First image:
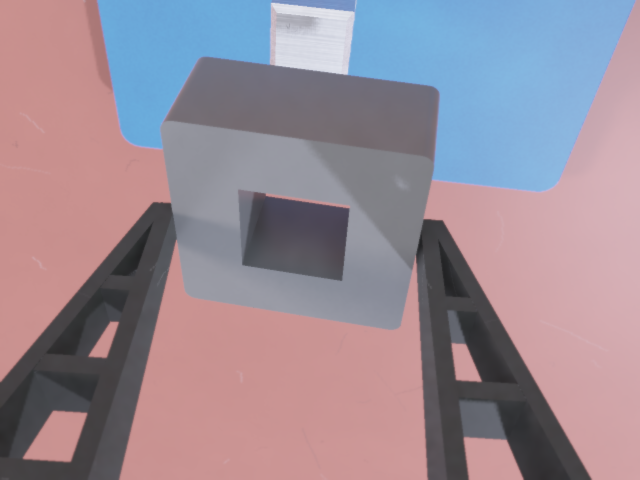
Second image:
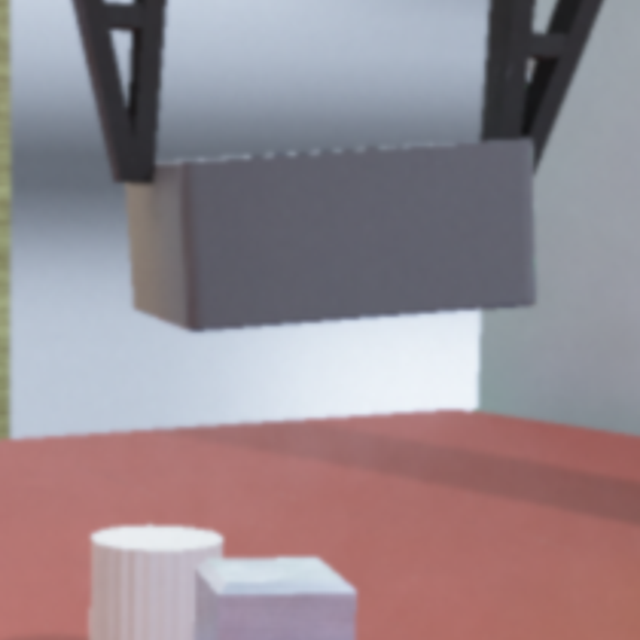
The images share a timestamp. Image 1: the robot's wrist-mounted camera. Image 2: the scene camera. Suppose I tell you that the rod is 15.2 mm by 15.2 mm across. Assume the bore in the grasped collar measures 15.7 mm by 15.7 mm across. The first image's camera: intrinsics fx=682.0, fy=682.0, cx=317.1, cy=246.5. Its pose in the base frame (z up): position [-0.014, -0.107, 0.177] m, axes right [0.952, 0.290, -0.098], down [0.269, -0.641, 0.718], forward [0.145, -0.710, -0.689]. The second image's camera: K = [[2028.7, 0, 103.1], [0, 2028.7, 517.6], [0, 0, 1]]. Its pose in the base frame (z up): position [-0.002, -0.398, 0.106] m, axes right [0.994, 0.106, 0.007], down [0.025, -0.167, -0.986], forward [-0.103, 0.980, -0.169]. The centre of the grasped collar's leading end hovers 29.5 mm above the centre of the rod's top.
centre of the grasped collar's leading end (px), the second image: (322, 307)
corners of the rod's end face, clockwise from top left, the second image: (207, 559), (316, 557), (343, 579), (227, 581)
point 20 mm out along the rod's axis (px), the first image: (297, 109)
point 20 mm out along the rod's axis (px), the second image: (277, 391)
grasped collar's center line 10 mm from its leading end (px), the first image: (300, 207)
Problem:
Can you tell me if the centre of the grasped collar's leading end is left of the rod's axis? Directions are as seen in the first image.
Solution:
no
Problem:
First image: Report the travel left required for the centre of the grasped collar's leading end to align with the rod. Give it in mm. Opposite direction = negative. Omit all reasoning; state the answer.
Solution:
+4
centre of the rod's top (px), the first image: (309, 48)
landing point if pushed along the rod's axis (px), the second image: (315, 575)
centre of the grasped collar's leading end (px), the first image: (312, 166)
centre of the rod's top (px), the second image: (273, 569)
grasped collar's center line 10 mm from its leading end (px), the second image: (317, 213)
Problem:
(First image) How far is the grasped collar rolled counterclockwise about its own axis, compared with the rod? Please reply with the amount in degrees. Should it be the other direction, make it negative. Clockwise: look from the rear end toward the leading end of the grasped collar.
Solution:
+1.3
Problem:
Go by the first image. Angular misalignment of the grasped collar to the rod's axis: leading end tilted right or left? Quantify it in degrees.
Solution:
4.1 degrees right
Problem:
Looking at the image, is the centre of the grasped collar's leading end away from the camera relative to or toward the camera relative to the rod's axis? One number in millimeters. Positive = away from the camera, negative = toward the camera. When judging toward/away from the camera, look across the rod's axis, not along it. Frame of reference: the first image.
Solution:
+4
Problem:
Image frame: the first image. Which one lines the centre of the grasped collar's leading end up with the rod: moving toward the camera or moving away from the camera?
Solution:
toward
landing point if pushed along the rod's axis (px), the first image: (328, 69)
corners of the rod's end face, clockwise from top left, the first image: (276, 12), (346, 20), (340, 81), (275, 74)
